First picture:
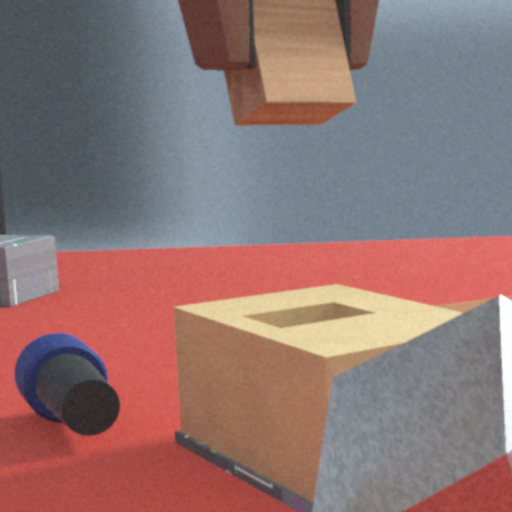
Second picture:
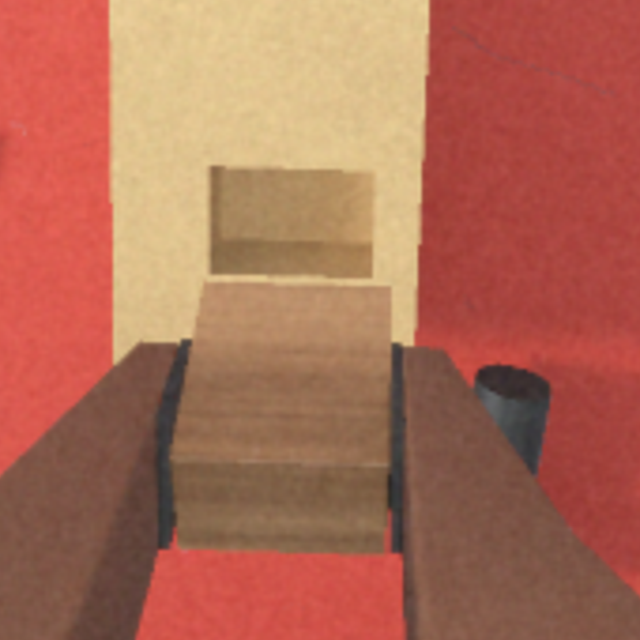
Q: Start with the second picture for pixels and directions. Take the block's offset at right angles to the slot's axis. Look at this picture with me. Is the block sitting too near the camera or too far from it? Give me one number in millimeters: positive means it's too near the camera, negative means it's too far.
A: +3.2 mm

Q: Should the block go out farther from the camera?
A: Yes

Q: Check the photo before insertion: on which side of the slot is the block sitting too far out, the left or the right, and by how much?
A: The right, 3.1 mm

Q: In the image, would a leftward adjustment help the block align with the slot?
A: Yes

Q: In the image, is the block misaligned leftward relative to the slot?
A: No

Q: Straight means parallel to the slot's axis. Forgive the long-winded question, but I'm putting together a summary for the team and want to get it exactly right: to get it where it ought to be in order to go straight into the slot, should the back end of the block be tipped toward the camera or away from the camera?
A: Toward
